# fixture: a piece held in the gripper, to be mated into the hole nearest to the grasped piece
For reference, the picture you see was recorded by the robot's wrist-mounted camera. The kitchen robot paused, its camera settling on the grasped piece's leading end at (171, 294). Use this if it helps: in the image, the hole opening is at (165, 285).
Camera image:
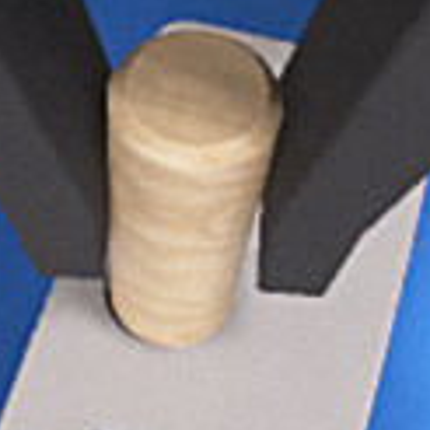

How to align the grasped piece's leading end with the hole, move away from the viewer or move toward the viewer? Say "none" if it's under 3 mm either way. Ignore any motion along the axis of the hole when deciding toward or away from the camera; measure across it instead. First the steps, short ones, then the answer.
Tip at (171, 294), hole at (165, 285)
Gap along the axis ≈ 1.0 mm
Pushed straight in, it lands at (172, 296)
Its miss has a component of 11.5 px toward the viewer
Scale that way ≈ 5.33 px/mm
Offset = 11.5 / 5.33 = 2.2 mm
Answer: none
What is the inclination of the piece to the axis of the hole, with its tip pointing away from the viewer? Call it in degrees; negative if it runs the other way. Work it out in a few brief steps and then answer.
If it were straight, the piece would be seen about 26° from end-on
It's seen about 24° from end-on
Its back end leans 26 - 24 = 2° toward the viewer, so its tip points away from the viewer
Answer: 2
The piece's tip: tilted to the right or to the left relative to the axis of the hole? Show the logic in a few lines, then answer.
Tip at (171, 294)
50 mm back along its center line: (192, 127)
If it were straight, that would be at (149, 118)
The difference has a component of 41.3 px to the right
At about 8.26 px/mm, that's 41.3 / 8.26 = 5.0 mm
Its back end leans asin(5.0 / 50) = 6° that way, so its tip points to the left
Answer: Left
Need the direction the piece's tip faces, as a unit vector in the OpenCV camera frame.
[-0.05, 0.29, 0.95]
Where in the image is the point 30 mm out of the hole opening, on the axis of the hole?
(152, 193)
